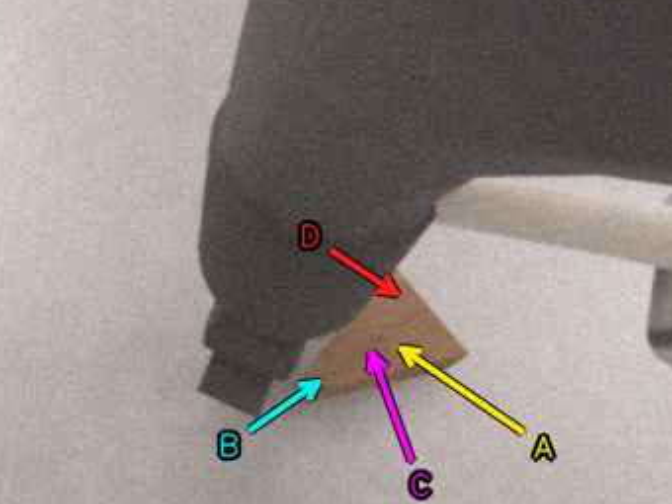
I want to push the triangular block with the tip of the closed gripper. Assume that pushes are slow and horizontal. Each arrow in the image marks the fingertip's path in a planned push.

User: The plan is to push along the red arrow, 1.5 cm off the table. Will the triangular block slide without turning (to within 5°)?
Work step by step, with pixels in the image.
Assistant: The push goes from (332, 251) to (395, 293).
In the image, it goes mostly right.
The center of mass is at (375, 341).
The push's line passes above the center of mass.
Pushing right, above the center of mass, turns it clockwise.
Answer: No
